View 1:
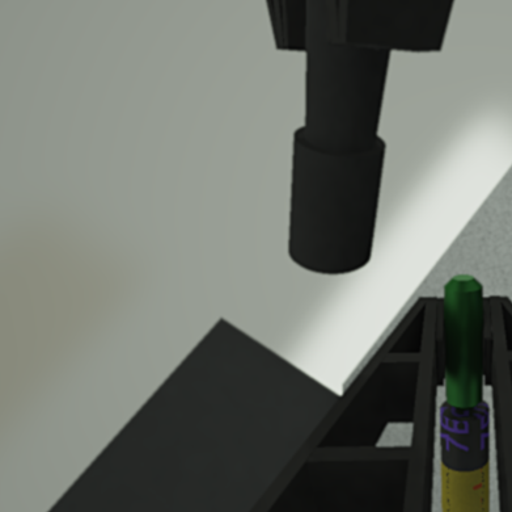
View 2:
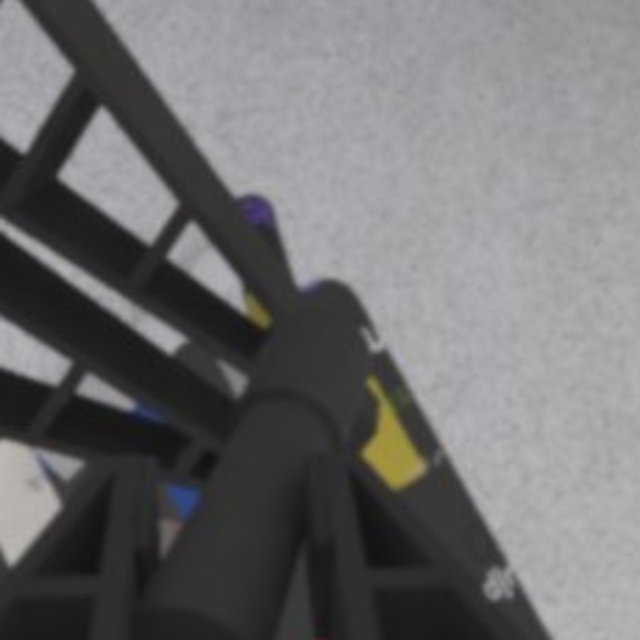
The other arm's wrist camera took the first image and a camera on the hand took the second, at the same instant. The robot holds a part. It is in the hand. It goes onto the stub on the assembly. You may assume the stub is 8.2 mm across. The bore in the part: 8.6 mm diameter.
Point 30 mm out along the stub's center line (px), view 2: [356, 628]
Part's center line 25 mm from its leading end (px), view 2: [274, 461]
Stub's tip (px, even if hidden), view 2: [320, 486]
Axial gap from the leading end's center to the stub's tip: 9.8 mm
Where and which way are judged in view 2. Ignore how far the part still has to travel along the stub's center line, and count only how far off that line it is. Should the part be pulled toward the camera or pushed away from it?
pushed
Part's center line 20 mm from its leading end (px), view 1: [340, 141]
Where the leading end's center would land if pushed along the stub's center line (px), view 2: [310, 318]
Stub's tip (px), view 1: [463, 277]
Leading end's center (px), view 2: [320, 353]
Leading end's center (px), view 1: [330, 252]
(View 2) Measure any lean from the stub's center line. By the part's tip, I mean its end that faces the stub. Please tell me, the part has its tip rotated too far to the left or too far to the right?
Too far to the right.
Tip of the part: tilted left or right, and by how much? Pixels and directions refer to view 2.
Right by 20°
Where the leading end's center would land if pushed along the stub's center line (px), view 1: [333, 307]
